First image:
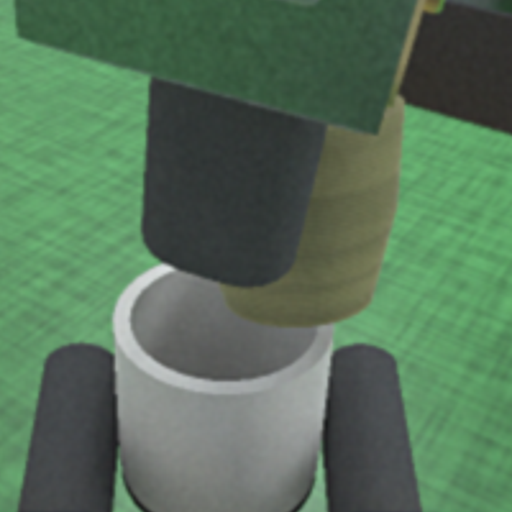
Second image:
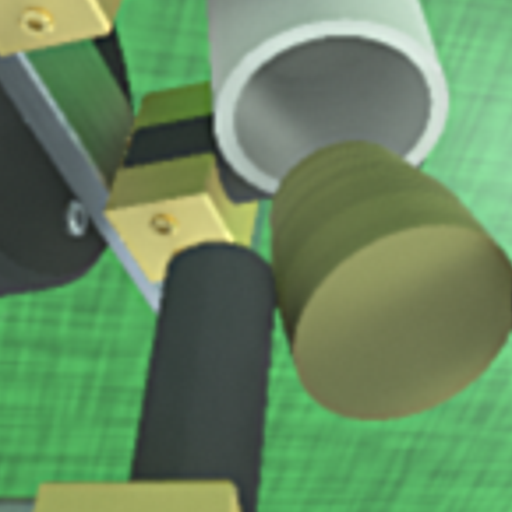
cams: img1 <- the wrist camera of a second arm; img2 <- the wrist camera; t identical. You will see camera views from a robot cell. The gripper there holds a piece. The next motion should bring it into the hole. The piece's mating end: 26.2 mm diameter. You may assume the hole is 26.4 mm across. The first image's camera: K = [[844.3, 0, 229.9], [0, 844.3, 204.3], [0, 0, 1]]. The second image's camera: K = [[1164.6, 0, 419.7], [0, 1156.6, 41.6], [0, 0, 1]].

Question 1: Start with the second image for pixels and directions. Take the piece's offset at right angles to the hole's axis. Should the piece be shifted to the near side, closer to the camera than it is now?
Yes
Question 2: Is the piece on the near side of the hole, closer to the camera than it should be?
No
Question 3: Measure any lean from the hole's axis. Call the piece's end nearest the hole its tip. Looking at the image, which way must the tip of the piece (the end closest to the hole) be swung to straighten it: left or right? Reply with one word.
right
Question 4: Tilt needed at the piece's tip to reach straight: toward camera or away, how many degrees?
Toward, 7.2°
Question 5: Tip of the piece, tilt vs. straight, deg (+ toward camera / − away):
-7.2°
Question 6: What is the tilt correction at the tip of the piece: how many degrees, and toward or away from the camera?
7.2° toward the camera
